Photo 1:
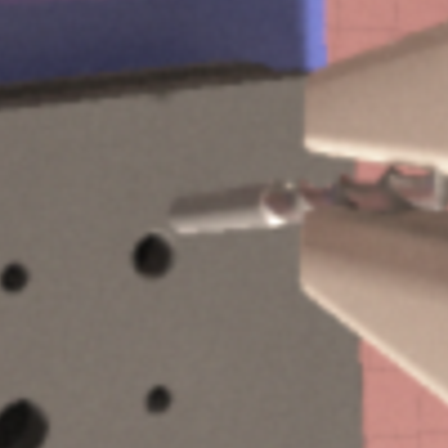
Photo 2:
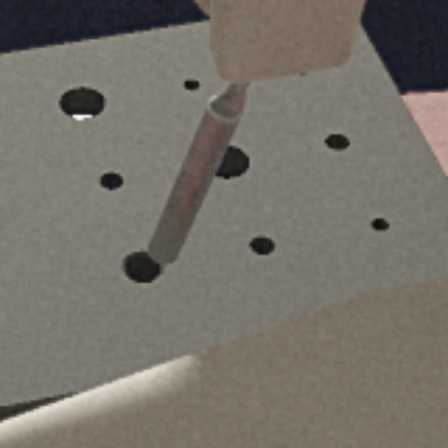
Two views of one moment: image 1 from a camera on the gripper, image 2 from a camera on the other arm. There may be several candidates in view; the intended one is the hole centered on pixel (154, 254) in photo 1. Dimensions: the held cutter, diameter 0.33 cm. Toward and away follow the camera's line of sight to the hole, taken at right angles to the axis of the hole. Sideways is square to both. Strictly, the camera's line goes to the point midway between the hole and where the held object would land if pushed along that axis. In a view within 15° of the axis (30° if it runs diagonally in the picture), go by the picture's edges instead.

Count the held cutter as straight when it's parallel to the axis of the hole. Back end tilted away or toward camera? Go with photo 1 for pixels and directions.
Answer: toward

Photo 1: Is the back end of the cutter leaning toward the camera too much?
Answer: Yes

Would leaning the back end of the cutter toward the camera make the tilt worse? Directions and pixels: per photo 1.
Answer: Yes

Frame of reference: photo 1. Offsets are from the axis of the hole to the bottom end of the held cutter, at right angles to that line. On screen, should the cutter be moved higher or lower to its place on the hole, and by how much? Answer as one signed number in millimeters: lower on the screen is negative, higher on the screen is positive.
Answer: -4.2 mm

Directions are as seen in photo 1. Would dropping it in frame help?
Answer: Yes

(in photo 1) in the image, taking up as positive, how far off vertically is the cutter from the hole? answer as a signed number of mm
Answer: +4.2 mm

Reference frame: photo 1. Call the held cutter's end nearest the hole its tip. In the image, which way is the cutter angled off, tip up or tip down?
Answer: Tip down

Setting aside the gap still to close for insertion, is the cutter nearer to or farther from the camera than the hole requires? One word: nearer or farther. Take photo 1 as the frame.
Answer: nearer

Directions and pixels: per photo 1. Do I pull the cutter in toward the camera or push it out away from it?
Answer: Push it out away from the camera, 2.3 mm.

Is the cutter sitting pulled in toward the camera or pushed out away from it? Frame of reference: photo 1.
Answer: Pulled in toward the camera, 2.3 mm.
